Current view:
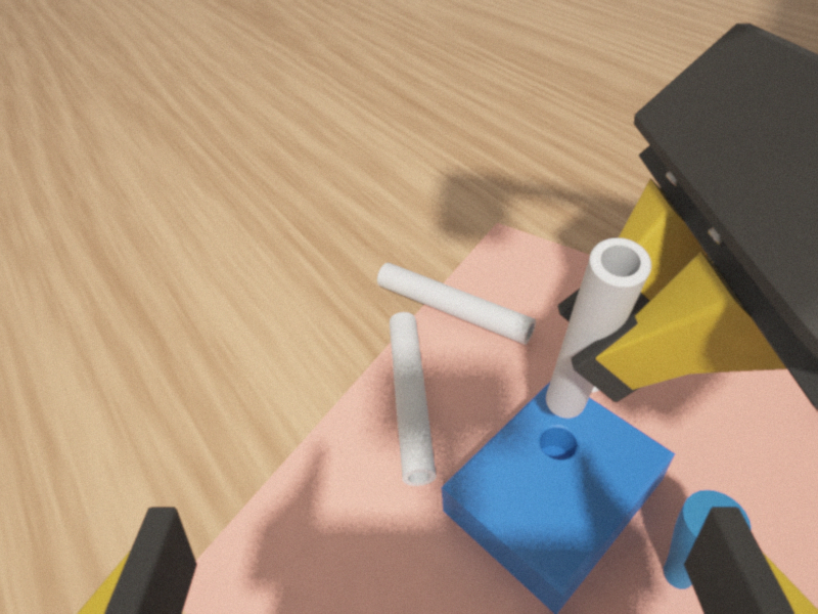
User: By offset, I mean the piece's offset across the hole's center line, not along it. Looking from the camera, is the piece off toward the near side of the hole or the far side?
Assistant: Far side
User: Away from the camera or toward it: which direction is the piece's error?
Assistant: Away from the camera.
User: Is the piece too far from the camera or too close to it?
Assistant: Too far from the camera, by 1.8 mm.
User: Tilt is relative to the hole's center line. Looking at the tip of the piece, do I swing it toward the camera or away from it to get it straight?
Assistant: Toward
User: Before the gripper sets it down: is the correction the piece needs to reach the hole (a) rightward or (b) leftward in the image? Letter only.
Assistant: a
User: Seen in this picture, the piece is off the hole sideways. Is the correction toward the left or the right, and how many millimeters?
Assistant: Toward the right, 0.7 mm
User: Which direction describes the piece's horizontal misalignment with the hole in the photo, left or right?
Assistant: Left
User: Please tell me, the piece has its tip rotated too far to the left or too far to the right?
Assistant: Too far to the left.
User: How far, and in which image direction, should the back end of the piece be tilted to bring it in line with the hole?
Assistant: 4° to the left
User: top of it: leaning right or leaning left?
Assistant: right
